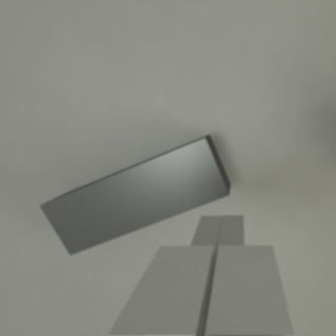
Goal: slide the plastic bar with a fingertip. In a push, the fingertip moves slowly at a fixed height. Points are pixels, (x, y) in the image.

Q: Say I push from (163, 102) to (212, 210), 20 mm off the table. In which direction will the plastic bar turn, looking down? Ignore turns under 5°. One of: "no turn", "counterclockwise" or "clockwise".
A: clockwise
